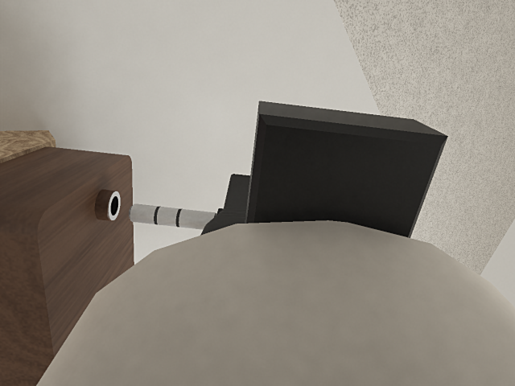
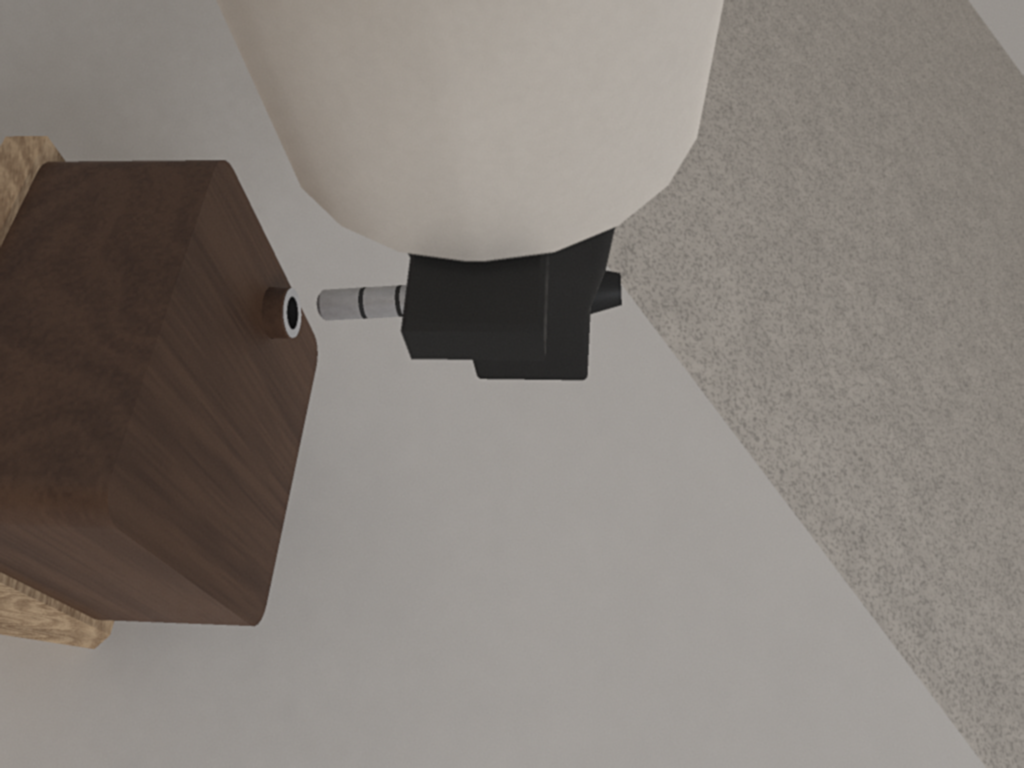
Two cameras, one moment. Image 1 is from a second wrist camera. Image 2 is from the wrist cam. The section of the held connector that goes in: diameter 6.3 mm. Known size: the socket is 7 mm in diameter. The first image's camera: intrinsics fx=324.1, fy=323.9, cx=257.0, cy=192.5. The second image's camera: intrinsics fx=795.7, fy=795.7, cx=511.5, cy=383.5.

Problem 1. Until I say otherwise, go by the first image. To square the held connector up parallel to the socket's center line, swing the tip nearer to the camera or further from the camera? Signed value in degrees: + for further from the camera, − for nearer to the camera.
-4
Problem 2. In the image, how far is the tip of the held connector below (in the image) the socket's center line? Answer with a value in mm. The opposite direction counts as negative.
2
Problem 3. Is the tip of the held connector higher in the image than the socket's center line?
no
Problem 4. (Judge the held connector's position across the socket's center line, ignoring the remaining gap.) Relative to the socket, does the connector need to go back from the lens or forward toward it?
Back from the lens, 3 mm.
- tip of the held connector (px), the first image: (131, 212)
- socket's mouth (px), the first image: (114, 205)
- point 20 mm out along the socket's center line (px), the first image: (171, 211)
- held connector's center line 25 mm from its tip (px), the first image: (203, 220)
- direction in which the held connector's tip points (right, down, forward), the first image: [-0.99, -0.11, 0.02]
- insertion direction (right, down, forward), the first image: [-0.99, -0.10, -0.05]
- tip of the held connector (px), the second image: (320, 305)
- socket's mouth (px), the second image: (292, 313)
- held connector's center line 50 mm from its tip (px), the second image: (564, 292)
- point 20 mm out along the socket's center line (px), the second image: (386, 313)
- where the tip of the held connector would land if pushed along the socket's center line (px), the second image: (287, 305)
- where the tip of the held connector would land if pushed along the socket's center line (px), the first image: (110, 210)
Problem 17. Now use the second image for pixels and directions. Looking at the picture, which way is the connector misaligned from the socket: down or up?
Up
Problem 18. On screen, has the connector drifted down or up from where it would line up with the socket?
Up
